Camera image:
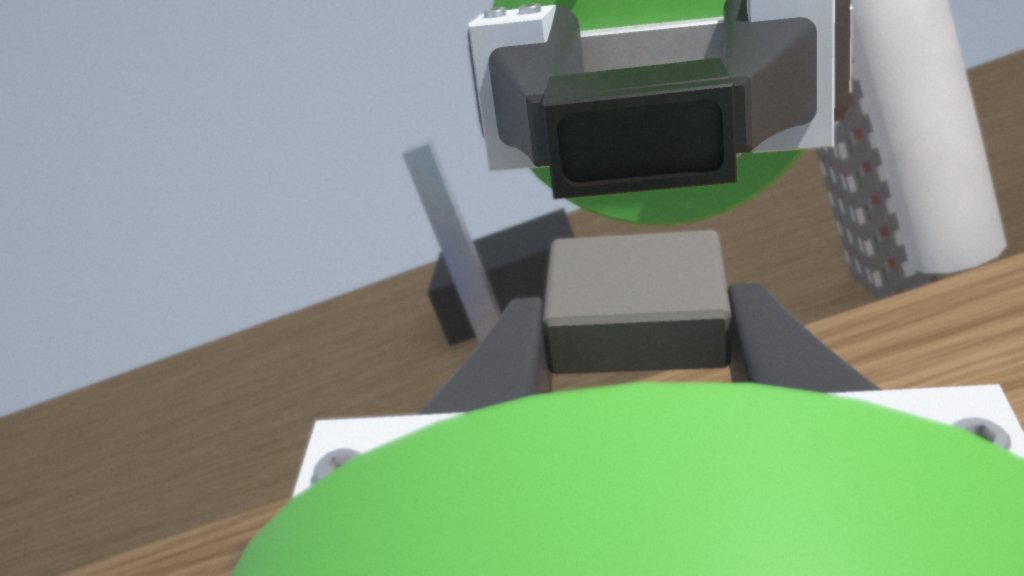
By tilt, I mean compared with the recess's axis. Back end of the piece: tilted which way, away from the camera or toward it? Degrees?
Away from the camera, 11°
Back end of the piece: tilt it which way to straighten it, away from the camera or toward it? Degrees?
Toward the camera, 11°
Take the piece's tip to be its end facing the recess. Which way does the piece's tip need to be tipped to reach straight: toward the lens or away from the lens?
Away from the lens, by 11°.
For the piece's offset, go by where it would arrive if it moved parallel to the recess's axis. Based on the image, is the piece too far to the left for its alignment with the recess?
Yes
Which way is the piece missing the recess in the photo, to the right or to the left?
It's missing it to the left.
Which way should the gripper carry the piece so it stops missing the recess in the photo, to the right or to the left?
It should carry it to the right.
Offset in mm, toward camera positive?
-10.2 mm
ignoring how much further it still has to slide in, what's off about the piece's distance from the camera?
it's too far
